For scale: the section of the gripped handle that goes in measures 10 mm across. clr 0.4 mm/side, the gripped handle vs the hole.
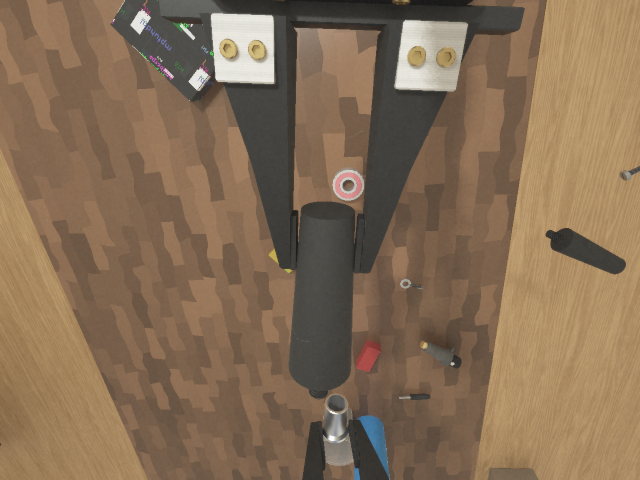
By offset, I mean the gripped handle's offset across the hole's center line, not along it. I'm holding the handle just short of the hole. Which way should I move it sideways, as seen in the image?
Right.

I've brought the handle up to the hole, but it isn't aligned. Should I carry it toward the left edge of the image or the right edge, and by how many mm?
The right edge, 10.1 mm

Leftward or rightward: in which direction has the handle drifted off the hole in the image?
Leftward

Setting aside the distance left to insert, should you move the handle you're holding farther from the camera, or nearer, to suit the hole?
Farther
